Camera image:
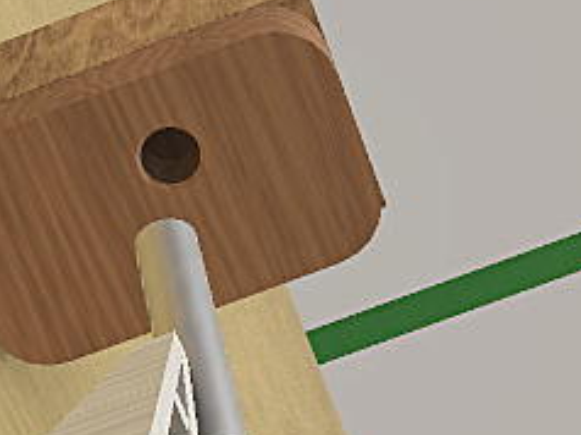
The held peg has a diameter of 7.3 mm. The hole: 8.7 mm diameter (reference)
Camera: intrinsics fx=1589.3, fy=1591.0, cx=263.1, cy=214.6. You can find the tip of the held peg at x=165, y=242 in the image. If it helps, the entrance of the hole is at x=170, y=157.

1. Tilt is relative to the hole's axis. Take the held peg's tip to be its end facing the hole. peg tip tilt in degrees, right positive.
-8
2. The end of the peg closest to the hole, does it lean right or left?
It leans left.
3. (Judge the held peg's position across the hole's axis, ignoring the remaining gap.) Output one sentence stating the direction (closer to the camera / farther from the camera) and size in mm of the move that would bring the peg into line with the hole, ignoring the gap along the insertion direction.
Move it 6.4 mm farther from the camera.
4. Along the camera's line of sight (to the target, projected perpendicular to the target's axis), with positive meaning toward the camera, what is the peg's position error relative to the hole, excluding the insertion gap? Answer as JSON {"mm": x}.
{"mm": 6.4}
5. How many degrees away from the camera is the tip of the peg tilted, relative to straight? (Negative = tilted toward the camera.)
-20°
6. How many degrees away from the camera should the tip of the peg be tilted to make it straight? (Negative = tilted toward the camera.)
20°
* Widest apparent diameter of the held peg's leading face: 63 px
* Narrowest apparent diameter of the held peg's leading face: 45 px
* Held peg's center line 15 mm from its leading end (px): x=187, y=336
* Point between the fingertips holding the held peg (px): x=190, y=420
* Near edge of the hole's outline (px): x=169, y=128
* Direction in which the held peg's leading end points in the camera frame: [-0.20, -0.67, 0.72]
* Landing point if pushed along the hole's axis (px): x=162, y=115
